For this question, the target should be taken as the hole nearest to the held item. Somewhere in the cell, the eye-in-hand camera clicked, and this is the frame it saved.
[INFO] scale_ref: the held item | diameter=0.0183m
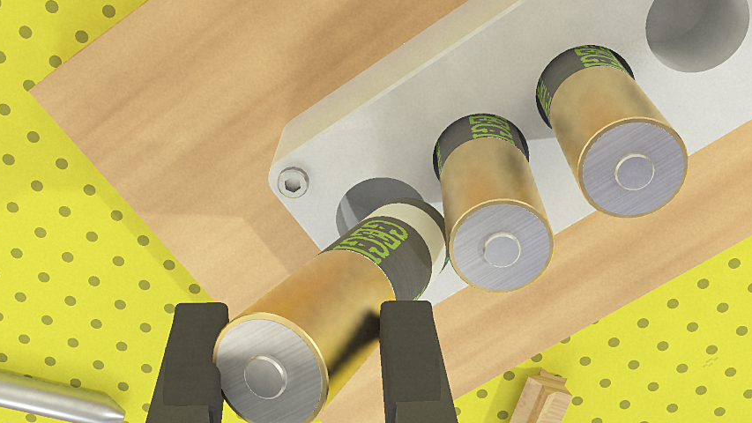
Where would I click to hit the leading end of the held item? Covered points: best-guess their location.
[409, 239]
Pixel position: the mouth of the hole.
[382, 220]
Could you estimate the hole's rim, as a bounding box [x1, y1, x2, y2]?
[335, 177, 429, 260]
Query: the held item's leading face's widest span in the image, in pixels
89
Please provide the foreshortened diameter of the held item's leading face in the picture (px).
79
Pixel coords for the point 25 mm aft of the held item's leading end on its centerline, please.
[367, 279]
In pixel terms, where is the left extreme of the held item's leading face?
[368, 235]
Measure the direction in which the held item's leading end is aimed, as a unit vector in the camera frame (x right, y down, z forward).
[0.34, -0.21, 0.92]
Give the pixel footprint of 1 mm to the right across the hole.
4.6
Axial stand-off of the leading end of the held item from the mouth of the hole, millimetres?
11.6 mm
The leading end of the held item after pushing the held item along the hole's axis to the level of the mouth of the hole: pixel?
[409, 215]
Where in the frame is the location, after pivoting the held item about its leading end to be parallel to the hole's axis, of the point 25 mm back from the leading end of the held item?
[411, 303]
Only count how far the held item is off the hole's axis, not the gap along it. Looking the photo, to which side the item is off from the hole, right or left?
Right
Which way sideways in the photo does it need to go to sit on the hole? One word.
left
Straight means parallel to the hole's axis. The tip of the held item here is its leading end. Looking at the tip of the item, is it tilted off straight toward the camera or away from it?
Away
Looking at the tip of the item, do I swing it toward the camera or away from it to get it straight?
Toward
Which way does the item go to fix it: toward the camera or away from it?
Away from the camera, 1.2 mm.
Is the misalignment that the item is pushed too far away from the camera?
No
